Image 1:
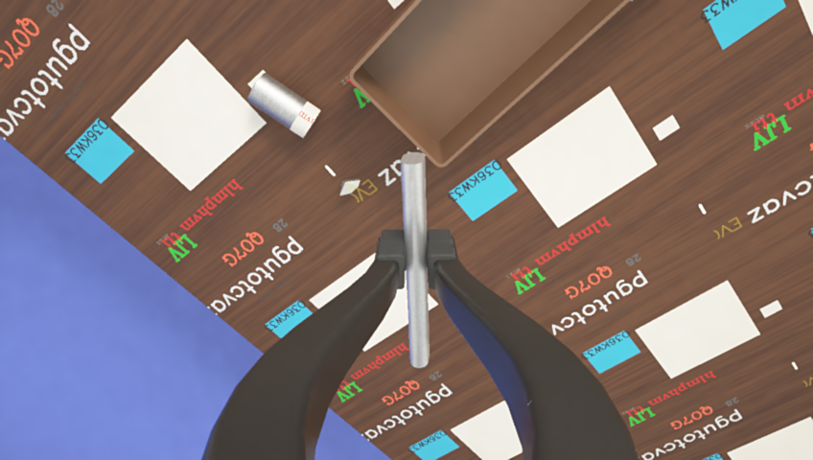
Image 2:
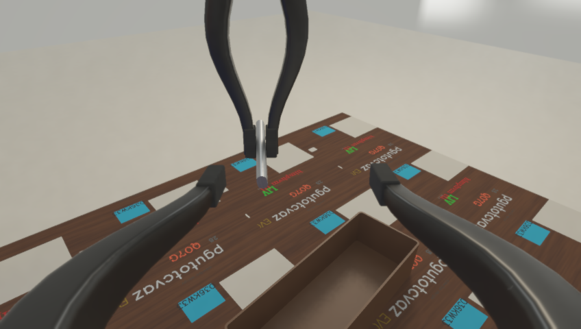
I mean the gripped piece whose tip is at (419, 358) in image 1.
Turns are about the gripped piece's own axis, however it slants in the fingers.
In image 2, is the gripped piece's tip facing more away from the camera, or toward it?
toward
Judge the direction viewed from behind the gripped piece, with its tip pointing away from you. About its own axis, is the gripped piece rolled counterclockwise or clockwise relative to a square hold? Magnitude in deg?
10° clockwise
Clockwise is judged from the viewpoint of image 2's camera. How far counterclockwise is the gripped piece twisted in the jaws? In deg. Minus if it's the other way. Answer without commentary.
10
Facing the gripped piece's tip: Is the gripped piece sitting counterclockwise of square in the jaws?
yes
